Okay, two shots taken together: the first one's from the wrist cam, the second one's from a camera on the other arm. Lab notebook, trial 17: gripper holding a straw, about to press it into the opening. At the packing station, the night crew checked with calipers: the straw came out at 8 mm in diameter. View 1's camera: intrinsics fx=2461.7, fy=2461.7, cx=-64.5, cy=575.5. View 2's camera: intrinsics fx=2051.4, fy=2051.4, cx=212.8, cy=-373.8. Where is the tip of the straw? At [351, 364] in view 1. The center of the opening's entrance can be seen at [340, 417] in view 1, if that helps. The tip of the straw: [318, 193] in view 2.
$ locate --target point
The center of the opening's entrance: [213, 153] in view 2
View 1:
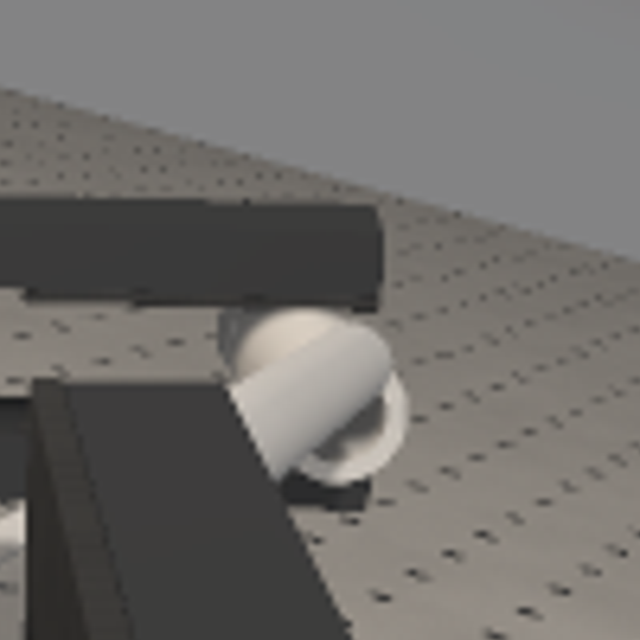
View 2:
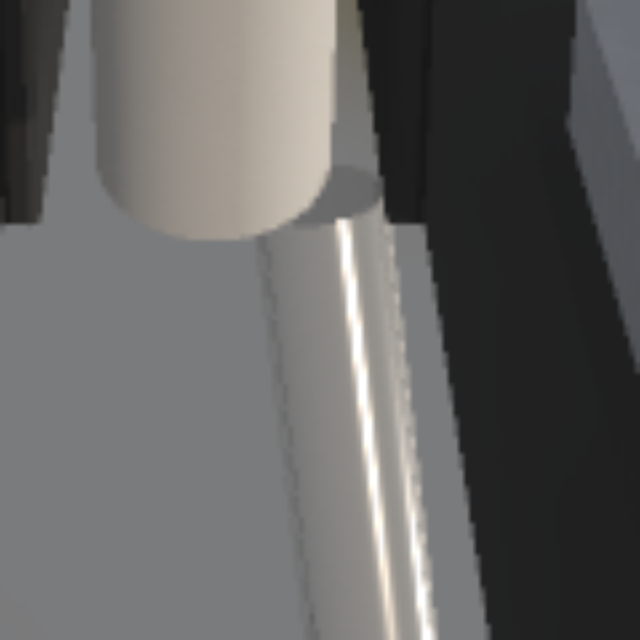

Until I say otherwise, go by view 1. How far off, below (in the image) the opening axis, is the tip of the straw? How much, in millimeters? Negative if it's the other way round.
-6.2
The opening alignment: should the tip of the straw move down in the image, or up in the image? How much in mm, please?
6.2 mm down
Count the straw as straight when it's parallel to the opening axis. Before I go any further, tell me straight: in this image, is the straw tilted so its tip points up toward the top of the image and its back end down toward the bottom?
No
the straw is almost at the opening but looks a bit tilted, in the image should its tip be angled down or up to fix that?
its tip should be angled up.
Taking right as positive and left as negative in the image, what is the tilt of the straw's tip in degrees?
19°
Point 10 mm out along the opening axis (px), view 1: [359, 442]
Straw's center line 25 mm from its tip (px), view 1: [313, 391]
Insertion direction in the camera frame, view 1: [-0.03, -0.31, 0.95]
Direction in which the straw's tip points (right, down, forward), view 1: [0.29, -0.18, 0.94]
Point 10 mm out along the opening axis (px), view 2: [213, 279]
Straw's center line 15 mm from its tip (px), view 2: [345, 427]
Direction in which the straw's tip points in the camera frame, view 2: [-0.12, -0.98, -0.17]
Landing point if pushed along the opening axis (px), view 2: [320, 152]
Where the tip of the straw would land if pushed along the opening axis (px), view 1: [345, 357]
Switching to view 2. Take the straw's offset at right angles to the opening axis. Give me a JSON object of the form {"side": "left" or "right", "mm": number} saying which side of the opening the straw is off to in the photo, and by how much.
{"side": "right", "mm": 6.2}
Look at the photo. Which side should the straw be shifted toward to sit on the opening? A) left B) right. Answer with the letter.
A
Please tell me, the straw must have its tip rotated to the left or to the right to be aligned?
To the right.
